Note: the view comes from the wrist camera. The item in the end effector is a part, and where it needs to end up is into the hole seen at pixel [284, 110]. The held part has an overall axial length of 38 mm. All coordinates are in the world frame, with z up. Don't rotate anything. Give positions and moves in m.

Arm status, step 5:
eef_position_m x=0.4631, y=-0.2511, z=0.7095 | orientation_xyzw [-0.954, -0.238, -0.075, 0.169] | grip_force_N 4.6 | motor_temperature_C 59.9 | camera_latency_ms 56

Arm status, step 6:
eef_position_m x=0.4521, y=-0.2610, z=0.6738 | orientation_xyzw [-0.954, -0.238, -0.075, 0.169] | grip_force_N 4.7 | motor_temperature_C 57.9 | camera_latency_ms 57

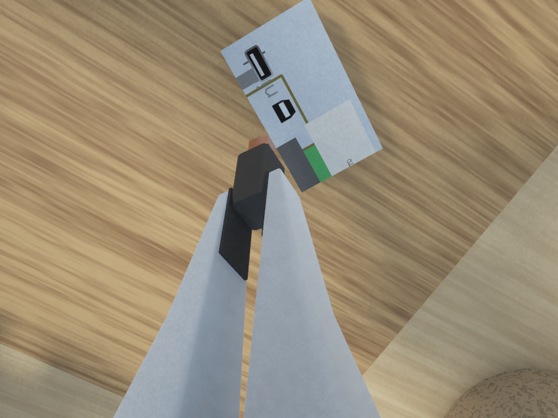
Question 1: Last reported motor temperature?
57.9 C
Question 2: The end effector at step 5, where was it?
x=0.4631, y=-0.2511, z=0.7095
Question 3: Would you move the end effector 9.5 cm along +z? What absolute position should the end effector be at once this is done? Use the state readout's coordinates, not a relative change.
x=0.4521, y=-0.2610, z=0.7688
